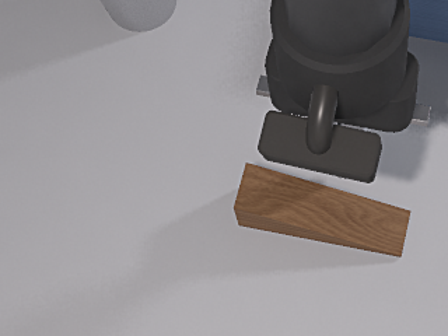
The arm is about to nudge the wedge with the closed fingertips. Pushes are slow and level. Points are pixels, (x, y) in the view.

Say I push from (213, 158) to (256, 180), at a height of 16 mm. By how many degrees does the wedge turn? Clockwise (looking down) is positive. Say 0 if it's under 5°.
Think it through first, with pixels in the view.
In the view, it goes mostly right.
The center of mass is at (301, 208).
The push's line passes through the center of mass.
Pushing right, through the center of mass, slides it with almost no turn.
Answer: 0
